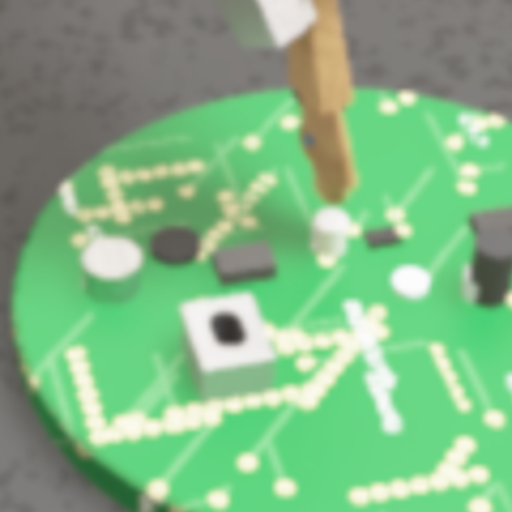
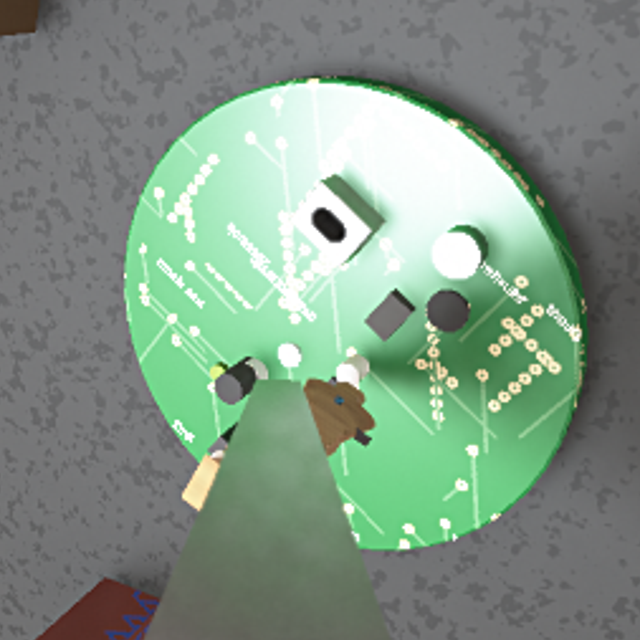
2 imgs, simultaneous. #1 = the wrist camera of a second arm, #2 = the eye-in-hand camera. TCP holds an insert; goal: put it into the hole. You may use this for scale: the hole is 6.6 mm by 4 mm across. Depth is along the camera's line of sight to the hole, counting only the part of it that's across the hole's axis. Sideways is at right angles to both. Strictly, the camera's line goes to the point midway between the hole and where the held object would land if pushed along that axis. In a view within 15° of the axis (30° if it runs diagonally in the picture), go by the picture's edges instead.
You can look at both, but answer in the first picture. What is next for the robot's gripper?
Tilt the insert's rear end 8° right and 2° away from the camera, pivoting on its tip. Twist it 12° clockwise, as seen from its rear end. Move the insert 12.2 mm left and 27.1 mm toward the camera. Then guide it straight in.
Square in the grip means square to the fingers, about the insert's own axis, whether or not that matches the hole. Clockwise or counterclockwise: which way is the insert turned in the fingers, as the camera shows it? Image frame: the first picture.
clockwise
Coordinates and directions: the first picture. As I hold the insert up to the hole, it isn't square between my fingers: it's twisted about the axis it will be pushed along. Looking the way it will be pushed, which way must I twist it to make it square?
Counterclockwise
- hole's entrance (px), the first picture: (227, 328)
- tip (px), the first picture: (330, 193)
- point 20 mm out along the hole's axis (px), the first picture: (232, 204)
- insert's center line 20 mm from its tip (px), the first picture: (318, 72)
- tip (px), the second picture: (350, 393)
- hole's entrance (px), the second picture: (328, 225)
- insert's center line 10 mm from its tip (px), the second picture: (332, 411)
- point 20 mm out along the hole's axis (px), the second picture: (272, 257)
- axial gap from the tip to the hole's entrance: 0.4 mm
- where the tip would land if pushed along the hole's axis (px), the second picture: (351, 392)
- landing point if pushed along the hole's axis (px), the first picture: (330, 195)
